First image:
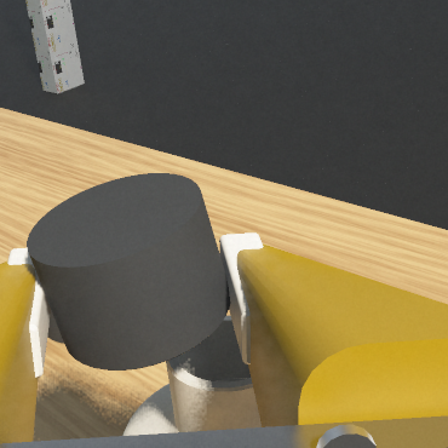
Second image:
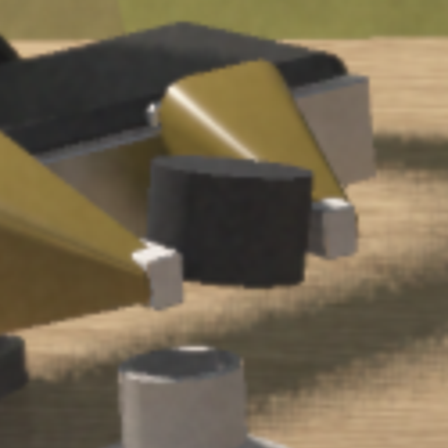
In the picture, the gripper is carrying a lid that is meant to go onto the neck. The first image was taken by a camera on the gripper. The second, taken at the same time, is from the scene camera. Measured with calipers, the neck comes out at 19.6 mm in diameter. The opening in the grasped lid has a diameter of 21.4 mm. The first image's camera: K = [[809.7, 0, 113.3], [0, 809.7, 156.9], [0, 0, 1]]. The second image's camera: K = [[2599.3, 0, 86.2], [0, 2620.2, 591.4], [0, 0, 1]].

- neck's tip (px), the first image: (227, 349)
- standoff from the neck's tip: 11 mm
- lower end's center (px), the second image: (223, 274)
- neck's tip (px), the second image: (180, 362)
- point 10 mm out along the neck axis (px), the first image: (220, 294)
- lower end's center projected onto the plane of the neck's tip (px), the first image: (157, 377)
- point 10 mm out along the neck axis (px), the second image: (177, 299)
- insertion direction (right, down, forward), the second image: [0.06, 0.94, 0.34]
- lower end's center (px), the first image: (146, 314)

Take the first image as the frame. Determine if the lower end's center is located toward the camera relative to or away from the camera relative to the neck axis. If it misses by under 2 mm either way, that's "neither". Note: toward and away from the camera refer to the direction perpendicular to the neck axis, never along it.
toward
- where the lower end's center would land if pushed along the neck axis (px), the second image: (226, 344)

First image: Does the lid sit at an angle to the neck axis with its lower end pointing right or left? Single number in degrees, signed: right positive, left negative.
9

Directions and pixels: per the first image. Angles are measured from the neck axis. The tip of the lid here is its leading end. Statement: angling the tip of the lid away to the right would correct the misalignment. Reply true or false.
false

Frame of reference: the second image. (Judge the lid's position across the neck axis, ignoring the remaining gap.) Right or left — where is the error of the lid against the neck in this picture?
Right

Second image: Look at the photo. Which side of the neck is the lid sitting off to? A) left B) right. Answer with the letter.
B

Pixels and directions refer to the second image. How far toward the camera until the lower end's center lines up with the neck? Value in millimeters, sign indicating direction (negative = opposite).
10

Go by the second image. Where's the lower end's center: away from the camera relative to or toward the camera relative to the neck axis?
away
